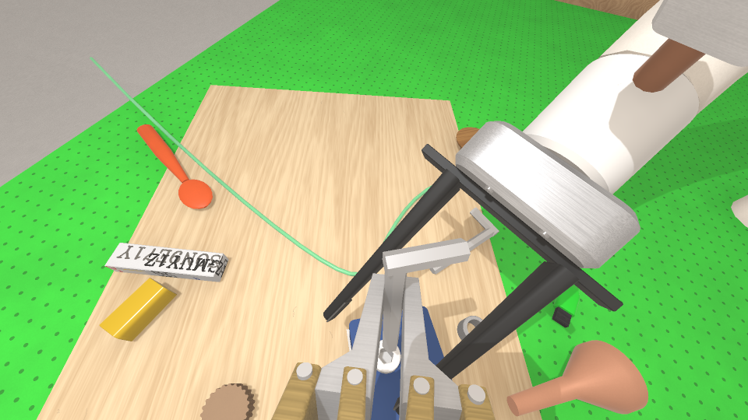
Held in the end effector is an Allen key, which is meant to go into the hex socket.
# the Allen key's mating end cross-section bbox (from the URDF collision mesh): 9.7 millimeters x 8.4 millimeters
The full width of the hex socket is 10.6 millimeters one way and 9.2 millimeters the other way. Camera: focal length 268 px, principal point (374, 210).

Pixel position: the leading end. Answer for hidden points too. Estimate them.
(390, 344)
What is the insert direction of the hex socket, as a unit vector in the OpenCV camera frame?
[-0.06, 0.66, 0.75]
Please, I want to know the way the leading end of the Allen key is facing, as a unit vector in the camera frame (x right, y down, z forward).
[0.01, 0.74, 0.67]
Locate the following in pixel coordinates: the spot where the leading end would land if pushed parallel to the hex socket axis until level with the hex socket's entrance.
(386, 355)
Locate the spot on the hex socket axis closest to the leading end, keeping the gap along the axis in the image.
(390, 344)
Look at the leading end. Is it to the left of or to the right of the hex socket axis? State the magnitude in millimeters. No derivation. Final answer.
0 mm
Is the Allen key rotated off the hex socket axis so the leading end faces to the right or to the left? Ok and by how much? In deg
right, 4°
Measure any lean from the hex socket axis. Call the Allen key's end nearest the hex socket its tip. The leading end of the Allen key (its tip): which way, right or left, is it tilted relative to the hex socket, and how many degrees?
Right, 4°
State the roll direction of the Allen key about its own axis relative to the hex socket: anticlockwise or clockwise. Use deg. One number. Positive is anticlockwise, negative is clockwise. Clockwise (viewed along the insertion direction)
0
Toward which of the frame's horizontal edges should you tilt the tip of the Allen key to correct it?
Toward the top edge
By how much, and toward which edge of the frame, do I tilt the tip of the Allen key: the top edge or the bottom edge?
6° toward the top edge
